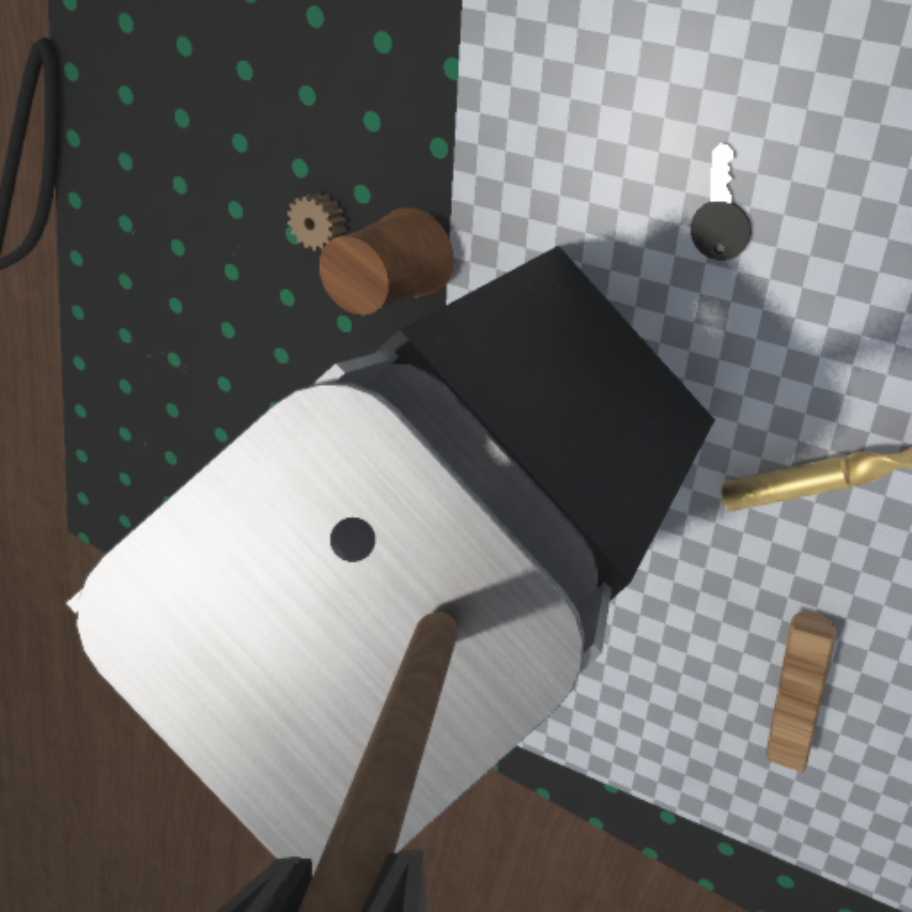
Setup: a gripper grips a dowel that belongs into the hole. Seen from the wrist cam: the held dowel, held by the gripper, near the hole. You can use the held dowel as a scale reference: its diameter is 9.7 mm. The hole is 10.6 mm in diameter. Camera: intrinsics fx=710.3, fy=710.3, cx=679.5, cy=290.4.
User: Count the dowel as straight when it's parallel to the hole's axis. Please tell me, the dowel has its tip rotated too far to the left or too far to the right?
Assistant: Too far to the left.
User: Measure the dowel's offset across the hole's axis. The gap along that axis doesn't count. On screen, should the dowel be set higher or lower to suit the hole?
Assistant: higher
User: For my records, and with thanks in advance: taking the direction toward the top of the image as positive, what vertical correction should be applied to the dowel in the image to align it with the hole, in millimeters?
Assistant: +21 mm
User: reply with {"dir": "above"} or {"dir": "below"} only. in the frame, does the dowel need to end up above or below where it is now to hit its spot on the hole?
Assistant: {"dir": "above"}
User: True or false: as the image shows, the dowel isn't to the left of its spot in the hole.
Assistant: True
